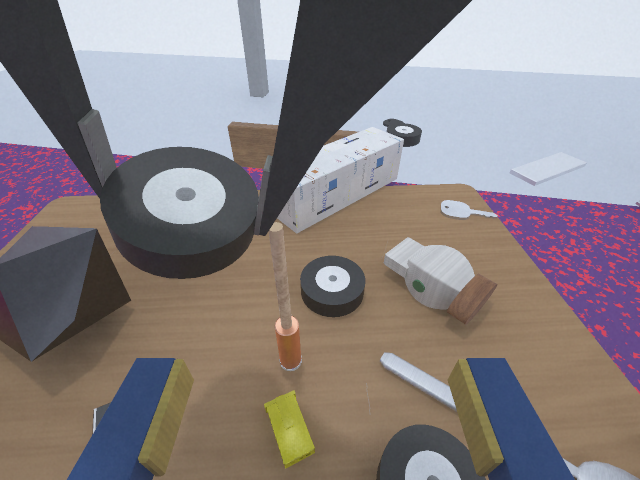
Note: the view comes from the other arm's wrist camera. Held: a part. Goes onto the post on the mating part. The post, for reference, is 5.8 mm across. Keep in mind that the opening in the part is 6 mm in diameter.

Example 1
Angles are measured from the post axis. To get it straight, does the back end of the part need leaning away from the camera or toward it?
Away from the camera
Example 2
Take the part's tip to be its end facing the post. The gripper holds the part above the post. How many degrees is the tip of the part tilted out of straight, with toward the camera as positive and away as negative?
-16°
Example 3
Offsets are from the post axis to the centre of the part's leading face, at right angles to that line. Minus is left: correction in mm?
30.0 mm
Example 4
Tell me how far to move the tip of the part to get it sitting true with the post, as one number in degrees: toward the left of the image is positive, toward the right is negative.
-10°
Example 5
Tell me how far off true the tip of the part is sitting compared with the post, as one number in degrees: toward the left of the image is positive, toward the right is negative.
10°
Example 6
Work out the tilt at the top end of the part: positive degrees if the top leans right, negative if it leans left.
+10°
